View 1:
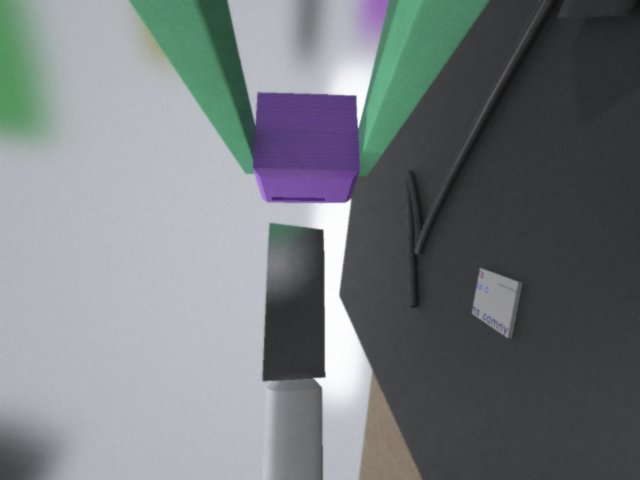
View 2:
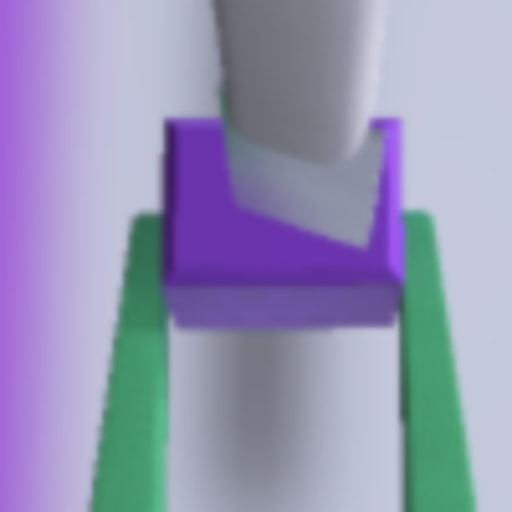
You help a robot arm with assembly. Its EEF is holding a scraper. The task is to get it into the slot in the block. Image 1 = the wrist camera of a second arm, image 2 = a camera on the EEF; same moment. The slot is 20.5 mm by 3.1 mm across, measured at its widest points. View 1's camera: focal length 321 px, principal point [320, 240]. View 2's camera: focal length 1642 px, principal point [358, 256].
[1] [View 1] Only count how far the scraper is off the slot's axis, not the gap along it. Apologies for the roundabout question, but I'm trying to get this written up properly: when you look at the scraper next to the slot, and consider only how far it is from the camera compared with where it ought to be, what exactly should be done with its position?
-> Move it farther from the camera
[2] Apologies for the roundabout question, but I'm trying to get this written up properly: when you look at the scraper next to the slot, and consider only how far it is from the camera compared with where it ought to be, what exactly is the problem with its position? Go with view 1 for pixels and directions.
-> It's too close to the camera
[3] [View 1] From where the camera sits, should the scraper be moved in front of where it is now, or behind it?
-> behind
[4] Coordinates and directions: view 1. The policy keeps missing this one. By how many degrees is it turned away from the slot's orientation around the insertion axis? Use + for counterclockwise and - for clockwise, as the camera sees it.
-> -19°
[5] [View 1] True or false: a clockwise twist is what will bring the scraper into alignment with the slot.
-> False
